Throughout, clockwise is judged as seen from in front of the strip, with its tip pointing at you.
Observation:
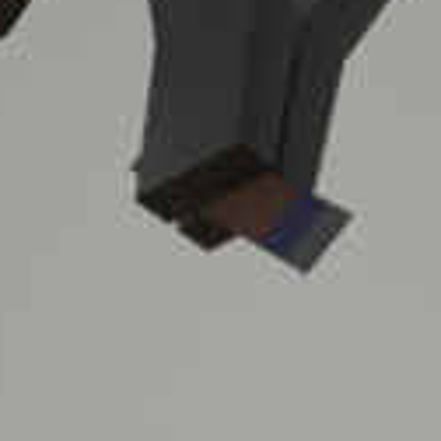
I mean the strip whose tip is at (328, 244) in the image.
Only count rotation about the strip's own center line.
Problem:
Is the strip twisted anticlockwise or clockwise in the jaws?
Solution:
Clockwise
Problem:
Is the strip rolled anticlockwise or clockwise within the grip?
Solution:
Clockwise
